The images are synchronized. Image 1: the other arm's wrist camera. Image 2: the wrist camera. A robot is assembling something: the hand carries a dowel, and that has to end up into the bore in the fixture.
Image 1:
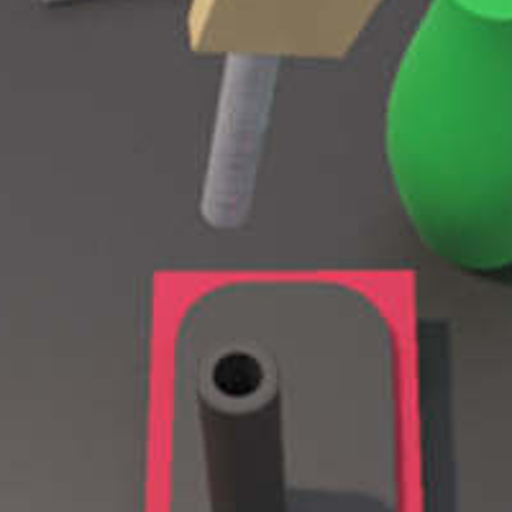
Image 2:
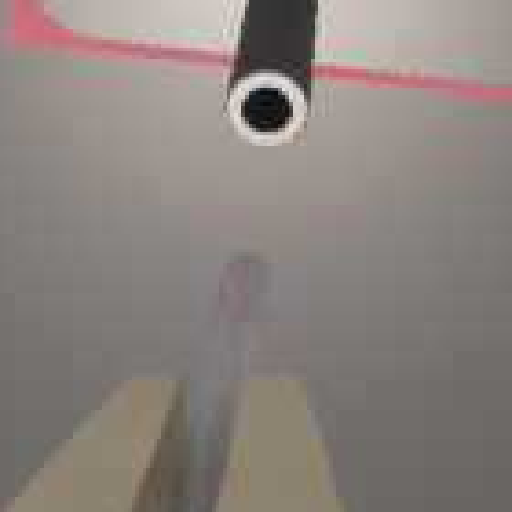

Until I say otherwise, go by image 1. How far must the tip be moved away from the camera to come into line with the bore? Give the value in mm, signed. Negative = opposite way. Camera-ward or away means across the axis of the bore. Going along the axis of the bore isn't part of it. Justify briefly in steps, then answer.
Image 1: tip at [224, 210], bore at [237, 374]
Image 2: tip at [248, 274], bore at [267, 110]
Let g be the gap along the axis, d the offset away from image 1's camera, and s the offset to the right in image 1
s ≈ 0.0 mm
In image 1 it looks 19.5 mm out along the axis: 0.46 g + 0.89 d = 19.5
In image 2 it looks 0.6 mm across the axis (right is positive): -0.99 d - 0.11 s = 0.6
Solving: g = 43.6 mm, d = -0.6 mm
Final answer: +0.6

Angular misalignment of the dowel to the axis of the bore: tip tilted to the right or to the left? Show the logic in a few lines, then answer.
Tip at [224, 210]
30 mm back along its center line: [251, 65]
If it were straight, that would be at [212, 66]
The difference has a component of 39.1 px to the right
At about 9.27 px/mm, that's 39.1 / 9.27 = 4.2 mm
Its rear end leans asin(4.2 / 30) = 8° that way, so its tip points to the left
Final answer: left

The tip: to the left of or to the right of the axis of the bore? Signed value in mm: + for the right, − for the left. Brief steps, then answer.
Tip at [224, 210], bore at [237, 374]
Gap along the axis ≈ 43.8 mm
Pushed straight in, it lands at [238, 378]
Its miss has a component of 0.3 px to the right
Scale that way ≈ 7.41 px/mm
Offset = 0.3 / 7.41 = 0.0 mm
Final answer: 0.0
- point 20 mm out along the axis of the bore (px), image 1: [231, 303]
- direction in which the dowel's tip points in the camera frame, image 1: [-0.03, 0.55, 0.83]
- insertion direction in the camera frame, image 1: [0.11, 0.55, 0.83]
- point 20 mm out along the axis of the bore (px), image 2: [257, 176]
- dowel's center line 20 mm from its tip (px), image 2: [234, 353]
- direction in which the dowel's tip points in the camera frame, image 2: [0.00, -0.11, 0.99]
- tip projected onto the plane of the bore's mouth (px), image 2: [271, 109]
